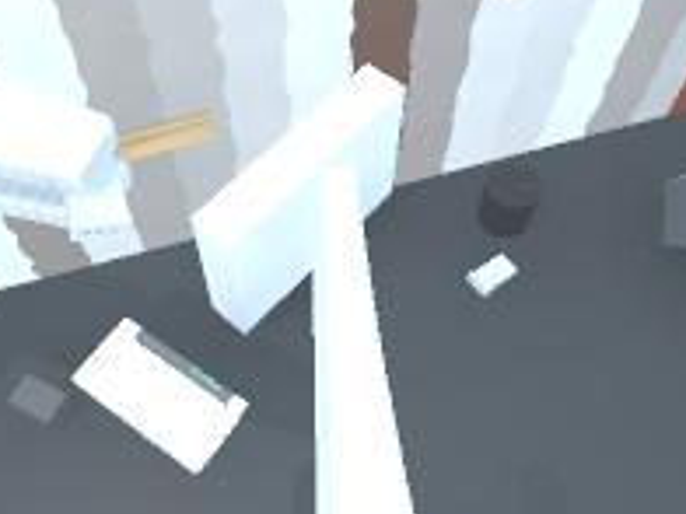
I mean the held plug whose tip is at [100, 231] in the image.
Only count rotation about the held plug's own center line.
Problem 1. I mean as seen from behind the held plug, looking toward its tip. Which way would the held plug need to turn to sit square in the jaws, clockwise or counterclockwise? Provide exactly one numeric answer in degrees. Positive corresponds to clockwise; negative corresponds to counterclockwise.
18
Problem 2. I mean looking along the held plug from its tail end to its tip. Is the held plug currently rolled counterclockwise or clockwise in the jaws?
counterclockwise
